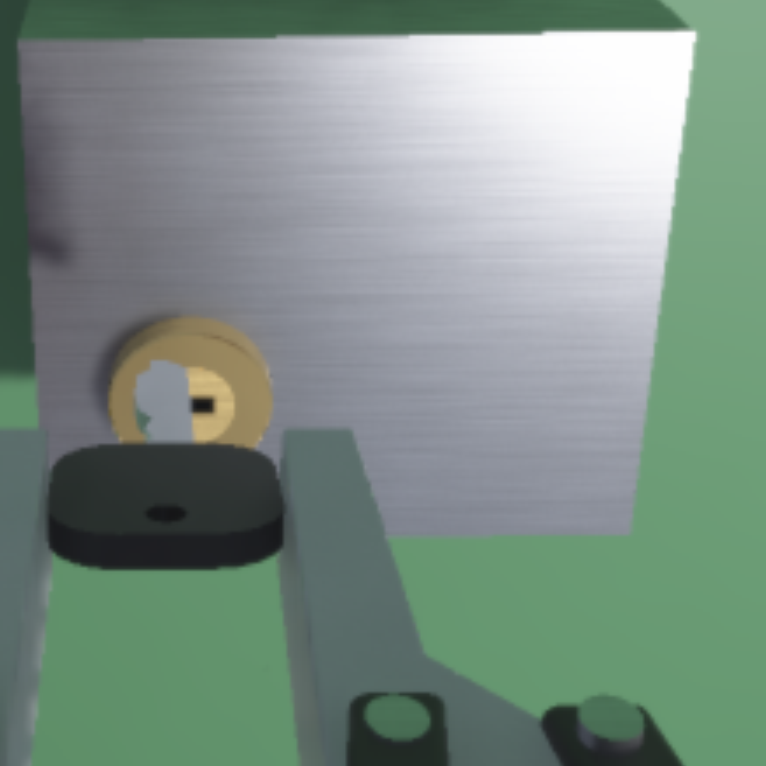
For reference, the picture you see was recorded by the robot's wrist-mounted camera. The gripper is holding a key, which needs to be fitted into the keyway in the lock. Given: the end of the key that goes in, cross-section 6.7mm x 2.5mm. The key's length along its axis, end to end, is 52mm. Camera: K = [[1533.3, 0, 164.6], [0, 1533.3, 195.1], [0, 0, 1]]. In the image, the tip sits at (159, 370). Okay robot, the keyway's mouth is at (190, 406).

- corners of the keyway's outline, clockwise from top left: (165, 397), (215, 396), (215, 414), (165, 415)
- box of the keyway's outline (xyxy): [165, 396, 215, 415]
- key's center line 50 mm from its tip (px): (166, 543)
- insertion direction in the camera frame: [0.00, -0.40, 0.92]
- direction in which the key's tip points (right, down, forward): [-0.02, -0.21, 0.98]
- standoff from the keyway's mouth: 22.0 mm
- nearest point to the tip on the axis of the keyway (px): (193, 495)
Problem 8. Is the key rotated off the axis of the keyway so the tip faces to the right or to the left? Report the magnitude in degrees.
left, 1 deg
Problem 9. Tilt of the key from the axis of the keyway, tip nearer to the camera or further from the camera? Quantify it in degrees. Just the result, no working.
further, 11 deg
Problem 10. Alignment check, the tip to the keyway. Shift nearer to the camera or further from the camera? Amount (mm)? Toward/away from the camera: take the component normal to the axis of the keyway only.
further, 18.4 mm
